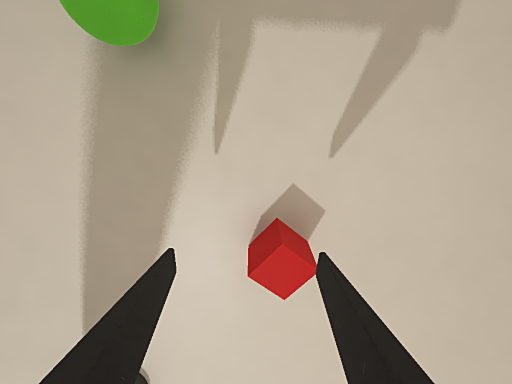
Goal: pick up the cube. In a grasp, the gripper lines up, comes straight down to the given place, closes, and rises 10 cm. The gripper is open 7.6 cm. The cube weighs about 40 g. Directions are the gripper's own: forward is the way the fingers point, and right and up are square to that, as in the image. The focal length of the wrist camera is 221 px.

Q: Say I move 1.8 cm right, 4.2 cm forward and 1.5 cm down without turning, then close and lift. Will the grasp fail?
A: Yes.
